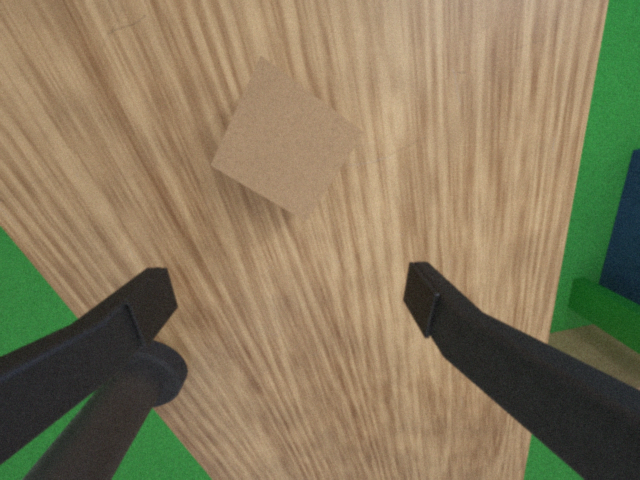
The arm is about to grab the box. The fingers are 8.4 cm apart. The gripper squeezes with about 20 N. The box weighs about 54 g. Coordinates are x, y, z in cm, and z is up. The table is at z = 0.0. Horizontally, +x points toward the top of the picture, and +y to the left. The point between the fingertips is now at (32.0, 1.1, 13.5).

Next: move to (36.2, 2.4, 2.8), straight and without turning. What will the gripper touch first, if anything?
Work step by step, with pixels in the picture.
Path of the gripper's tip: (291, 284) to (280, 148)
Height above the table: 13.5 cm to 2.8 cm
After 10.3 cm, a finger hits the box at (344, 143).
Answer: The box

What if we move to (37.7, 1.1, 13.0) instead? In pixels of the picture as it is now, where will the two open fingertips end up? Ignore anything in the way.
(135, 107) and (425, 109)

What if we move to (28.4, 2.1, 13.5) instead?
(169, 361) and (371, 354)

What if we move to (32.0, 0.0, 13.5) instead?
(205, 286) and (434, 280)

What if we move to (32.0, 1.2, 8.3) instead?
(220, 233) and (370, 231)

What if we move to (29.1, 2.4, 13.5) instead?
(160, 350) and (367, 342)

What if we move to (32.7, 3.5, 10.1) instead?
(155, 235) and (333, 232)

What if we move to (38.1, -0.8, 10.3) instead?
(229, 105) and (443, 106)
